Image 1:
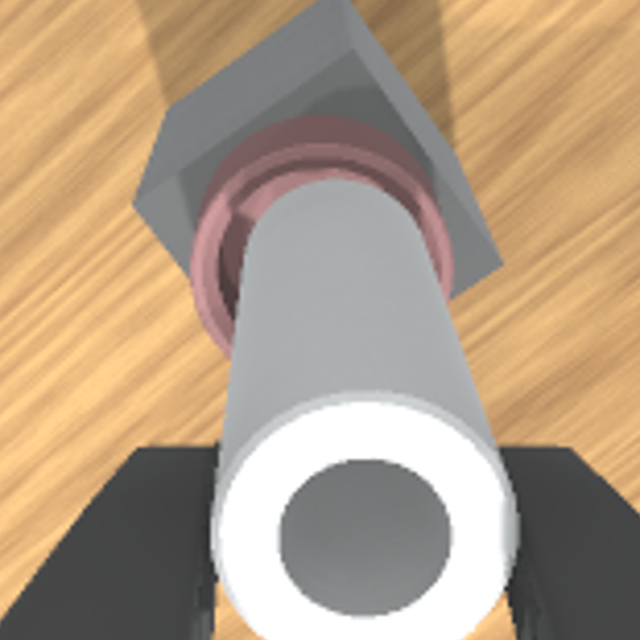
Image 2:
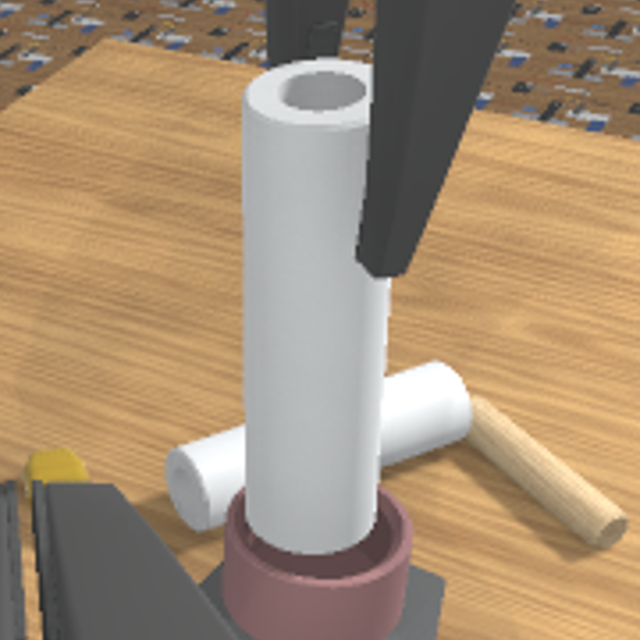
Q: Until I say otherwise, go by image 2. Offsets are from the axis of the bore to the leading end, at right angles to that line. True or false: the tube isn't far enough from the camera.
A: False

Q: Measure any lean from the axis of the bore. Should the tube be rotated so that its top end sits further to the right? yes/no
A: yes

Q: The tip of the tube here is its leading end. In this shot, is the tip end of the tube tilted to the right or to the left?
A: It's tilted to the right.

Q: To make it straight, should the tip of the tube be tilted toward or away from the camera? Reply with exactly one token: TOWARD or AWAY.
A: TOWARD

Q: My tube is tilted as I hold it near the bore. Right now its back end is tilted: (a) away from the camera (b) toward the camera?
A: b

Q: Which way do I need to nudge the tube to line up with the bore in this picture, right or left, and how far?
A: Right, 2 mm

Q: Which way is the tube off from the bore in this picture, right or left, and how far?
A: Left, 2 mm

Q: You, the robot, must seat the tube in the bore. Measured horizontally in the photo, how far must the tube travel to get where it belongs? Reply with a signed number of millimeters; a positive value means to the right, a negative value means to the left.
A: +2 mm
